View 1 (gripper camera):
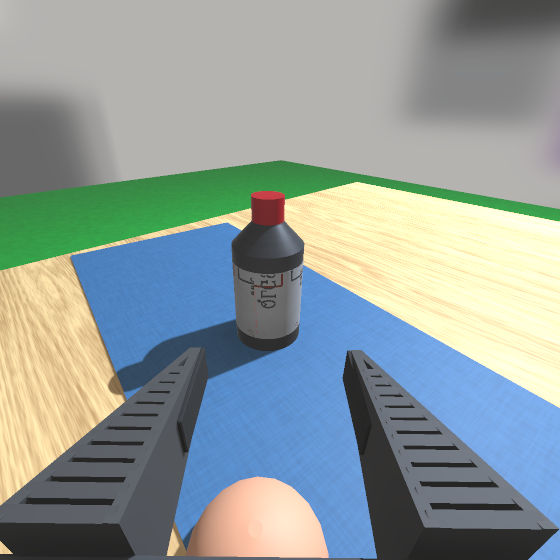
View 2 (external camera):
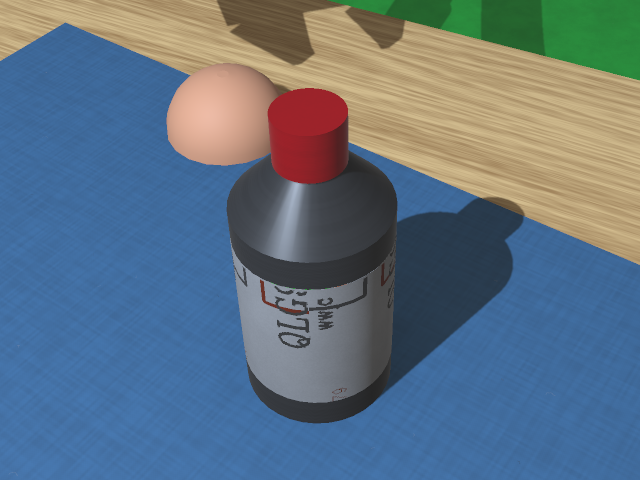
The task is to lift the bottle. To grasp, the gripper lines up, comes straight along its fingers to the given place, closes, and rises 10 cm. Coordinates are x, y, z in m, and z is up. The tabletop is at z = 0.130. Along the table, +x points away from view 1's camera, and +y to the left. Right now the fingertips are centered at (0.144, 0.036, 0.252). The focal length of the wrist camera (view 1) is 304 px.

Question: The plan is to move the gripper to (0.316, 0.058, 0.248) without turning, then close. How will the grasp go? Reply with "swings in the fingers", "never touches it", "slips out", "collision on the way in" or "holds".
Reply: collision on the way in

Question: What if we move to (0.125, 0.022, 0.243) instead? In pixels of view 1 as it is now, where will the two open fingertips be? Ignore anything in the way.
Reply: (239, 426) and (393, 428)

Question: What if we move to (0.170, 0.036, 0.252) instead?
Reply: (219, 318) and (333, 320)
